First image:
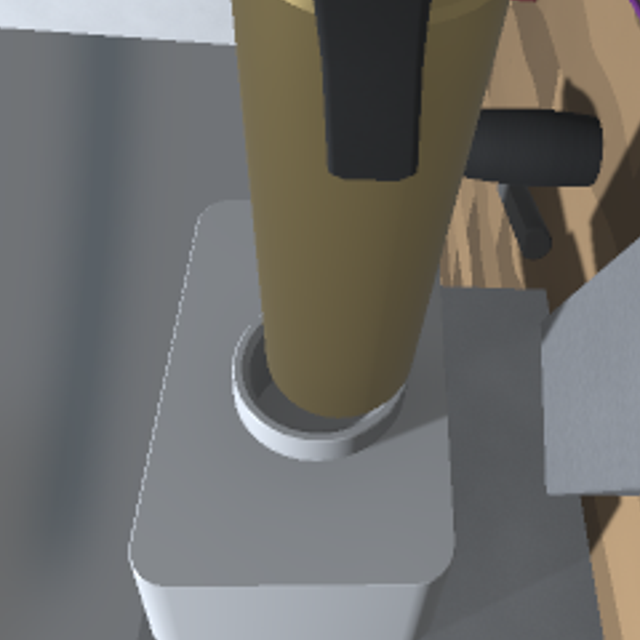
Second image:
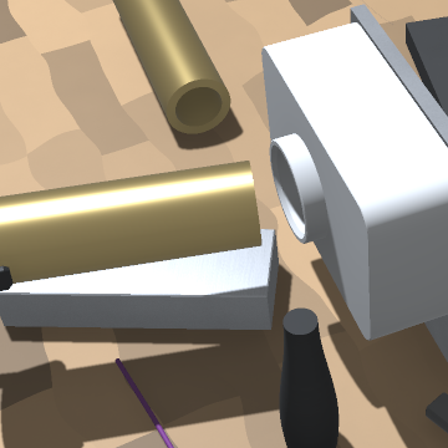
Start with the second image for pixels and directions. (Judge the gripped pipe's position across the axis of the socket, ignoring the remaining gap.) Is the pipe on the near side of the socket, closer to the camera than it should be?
No

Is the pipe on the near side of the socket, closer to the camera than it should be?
No

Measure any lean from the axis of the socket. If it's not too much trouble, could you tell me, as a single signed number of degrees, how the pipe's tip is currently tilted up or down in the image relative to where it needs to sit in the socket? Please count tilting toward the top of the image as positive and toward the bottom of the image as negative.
-8°

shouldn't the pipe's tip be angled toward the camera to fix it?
no

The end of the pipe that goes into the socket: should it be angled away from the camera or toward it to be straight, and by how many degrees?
Away from the camera, 8°
